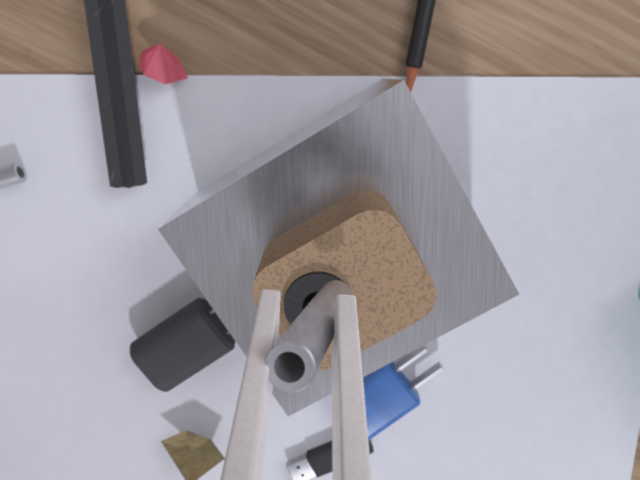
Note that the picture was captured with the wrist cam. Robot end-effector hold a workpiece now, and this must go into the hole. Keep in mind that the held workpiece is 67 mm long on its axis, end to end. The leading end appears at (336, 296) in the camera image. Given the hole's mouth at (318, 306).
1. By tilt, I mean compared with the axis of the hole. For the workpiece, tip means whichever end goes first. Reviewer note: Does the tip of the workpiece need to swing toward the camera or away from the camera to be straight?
The tip needs to swing 11° toward the camera.
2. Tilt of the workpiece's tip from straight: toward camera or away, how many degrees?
Away, 11°
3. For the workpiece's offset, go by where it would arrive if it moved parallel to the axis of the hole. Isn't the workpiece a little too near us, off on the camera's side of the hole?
Yes
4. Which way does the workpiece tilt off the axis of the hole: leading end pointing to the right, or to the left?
Right
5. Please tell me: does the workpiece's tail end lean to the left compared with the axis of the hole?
Yes
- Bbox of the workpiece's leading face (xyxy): [320, 280, 352, 312]
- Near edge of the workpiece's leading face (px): (336, 280)
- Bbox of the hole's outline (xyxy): [302, 291, 334, 321]
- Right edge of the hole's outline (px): (334, 306)
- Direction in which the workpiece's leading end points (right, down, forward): [0.15, -0.09, 0.98]
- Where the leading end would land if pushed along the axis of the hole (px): (335, 286)
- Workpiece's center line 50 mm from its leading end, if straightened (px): (341, 385)
